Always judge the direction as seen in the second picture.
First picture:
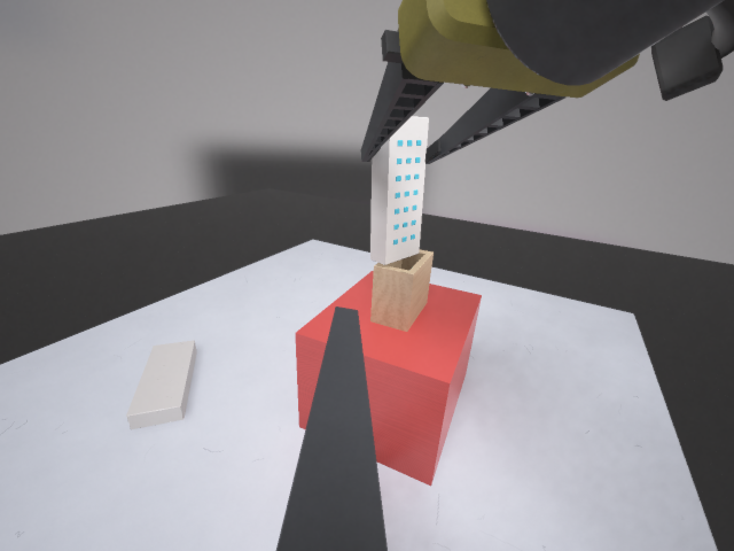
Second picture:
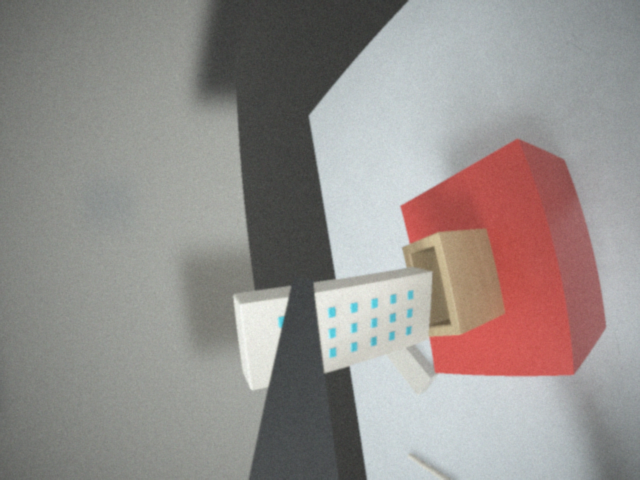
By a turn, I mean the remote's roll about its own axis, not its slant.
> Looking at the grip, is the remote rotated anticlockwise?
yes

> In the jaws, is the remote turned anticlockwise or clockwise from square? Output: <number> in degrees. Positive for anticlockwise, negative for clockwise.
+26.3
